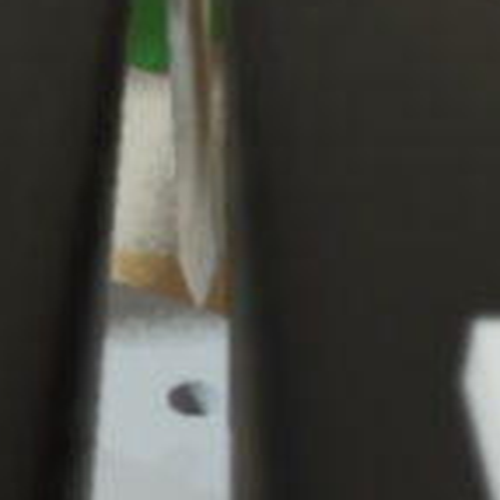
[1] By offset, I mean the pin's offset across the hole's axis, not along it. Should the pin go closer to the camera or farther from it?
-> Farther

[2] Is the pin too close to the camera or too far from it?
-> Too close

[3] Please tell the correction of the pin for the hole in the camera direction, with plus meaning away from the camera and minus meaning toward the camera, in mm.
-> +2.4 mm

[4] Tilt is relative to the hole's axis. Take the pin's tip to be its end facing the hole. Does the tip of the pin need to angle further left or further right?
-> Further left
